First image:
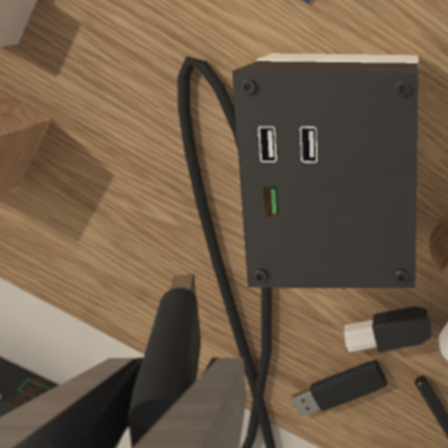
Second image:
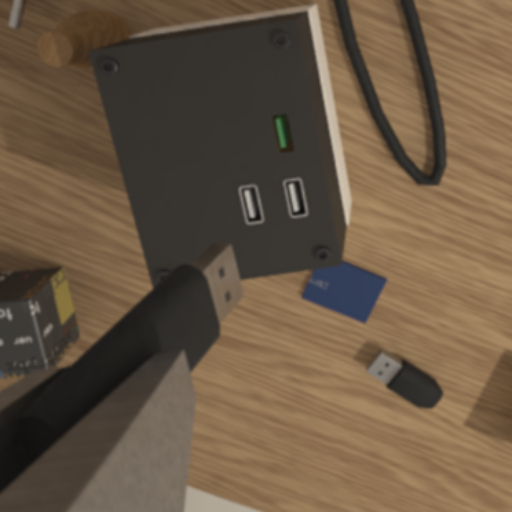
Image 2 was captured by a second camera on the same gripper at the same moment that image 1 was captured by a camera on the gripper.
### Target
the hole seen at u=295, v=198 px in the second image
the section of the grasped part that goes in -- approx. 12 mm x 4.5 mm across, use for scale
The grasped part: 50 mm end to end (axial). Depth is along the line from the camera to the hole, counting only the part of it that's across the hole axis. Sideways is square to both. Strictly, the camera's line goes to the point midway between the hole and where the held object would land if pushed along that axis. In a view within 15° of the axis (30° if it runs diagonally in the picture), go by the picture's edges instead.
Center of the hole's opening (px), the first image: (267, 144)
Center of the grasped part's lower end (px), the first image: (186, 298)
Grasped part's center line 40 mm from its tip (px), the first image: (164, 404)
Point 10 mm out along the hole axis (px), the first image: (260, 151)
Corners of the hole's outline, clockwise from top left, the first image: (259, 127), (273, 127), (275, 160), (261, 160)
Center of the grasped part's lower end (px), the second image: (228, 269)
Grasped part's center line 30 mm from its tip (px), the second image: (139, 366)
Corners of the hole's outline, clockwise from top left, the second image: (284, 181), (299, 179), (306, 214), (292, 216)
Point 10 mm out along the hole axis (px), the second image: (291, 209)
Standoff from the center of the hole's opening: 83.2 mm
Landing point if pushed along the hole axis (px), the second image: (286, 152)
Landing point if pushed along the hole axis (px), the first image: (270, 186)
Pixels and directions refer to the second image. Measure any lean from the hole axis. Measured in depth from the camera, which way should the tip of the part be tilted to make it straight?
Away from the camera
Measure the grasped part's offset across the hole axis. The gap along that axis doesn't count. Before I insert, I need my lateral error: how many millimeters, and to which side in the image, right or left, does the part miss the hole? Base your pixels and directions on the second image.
8.7 mm, left
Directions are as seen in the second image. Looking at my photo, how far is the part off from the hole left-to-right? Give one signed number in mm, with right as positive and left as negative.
-8.7 mm
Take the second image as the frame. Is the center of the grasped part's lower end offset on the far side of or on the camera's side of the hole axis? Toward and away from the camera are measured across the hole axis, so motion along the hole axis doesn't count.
Camera's side
